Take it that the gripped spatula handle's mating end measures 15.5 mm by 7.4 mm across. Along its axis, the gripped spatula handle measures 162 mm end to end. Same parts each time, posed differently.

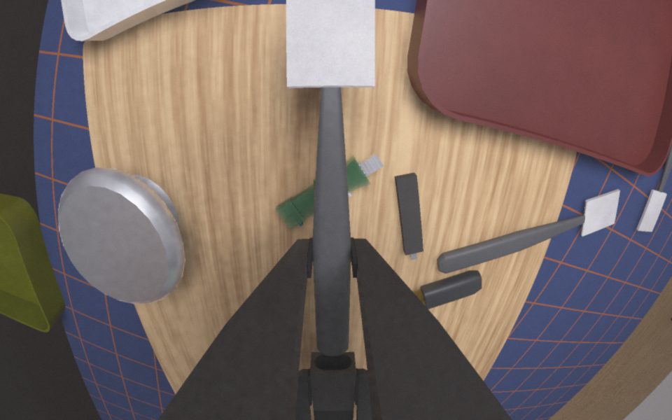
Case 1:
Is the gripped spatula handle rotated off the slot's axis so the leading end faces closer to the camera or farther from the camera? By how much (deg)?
0 degrees
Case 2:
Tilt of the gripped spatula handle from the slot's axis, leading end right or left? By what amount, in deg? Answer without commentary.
0 degrees
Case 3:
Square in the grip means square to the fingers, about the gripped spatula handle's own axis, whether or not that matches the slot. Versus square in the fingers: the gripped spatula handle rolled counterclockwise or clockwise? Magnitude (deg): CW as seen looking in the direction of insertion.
0 degrees
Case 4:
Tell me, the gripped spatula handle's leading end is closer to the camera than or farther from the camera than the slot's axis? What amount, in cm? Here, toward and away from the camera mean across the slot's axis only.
0.0 cm

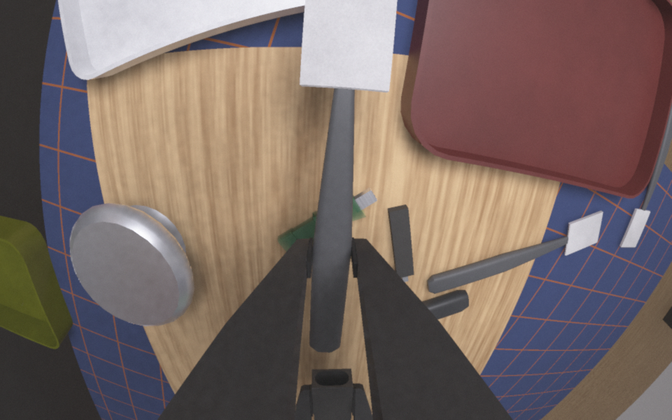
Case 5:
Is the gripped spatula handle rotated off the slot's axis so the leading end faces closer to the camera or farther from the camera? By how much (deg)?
Farther, 3 degrees
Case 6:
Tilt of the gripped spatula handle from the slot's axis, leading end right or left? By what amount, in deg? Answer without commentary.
Left, 4 degrees
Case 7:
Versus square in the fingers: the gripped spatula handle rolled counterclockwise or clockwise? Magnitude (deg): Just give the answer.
0 degrees
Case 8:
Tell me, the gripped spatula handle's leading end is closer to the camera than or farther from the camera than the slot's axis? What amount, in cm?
Closer, 0.4 cm

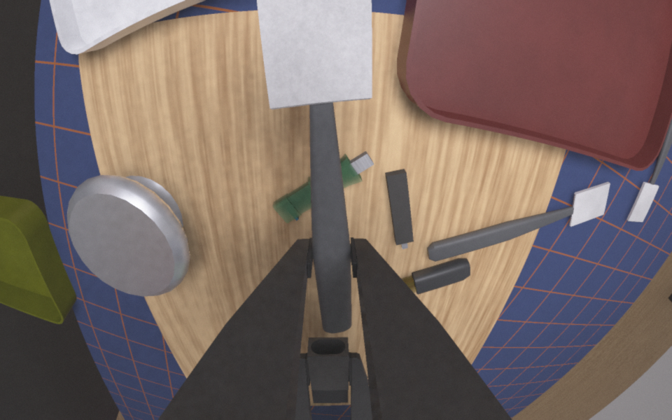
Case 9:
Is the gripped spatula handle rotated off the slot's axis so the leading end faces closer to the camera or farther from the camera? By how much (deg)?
Farther, 11 degrees
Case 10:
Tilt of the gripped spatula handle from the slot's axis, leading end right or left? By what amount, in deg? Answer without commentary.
Right, 2 degrees
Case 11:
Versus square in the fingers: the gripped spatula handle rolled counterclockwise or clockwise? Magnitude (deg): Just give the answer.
Counterclockwise, 9 degrees
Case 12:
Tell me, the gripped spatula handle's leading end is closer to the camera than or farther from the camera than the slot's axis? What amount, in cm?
Farther, 0.1 cm

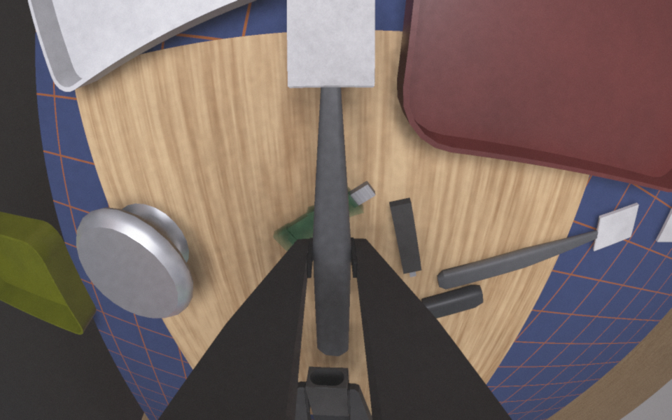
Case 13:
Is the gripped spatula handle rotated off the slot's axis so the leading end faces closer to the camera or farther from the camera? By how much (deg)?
Closer, 6 degrees
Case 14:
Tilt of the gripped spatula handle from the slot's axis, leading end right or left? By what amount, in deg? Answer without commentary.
Left, 4 degrees
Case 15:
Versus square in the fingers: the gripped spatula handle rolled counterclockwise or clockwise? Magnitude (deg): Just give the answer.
Clockwise, 9 degrees
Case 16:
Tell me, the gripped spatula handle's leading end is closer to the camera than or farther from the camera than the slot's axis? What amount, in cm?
Closer, 0.3 cm

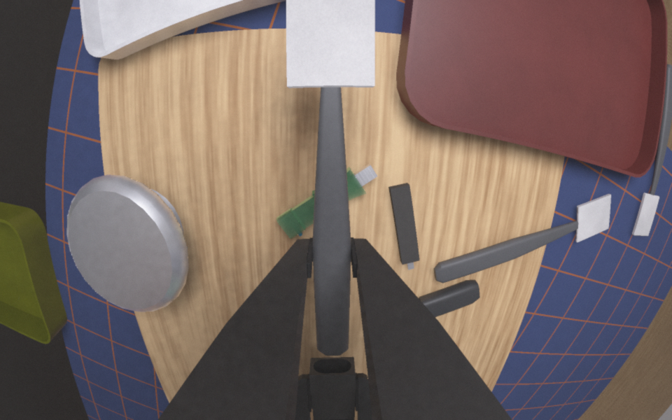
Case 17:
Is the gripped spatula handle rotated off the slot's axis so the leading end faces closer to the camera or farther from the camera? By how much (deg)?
Farther, 7 degrees
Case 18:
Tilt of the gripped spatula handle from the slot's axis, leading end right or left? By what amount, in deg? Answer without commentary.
Left, 1 degree
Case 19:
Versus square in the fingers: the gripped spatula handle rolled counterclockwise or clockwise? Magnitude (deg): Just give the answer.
0 degrees
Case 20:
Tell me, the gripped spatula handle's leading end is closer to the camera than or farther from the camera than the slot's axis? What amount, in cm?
0.0 cm
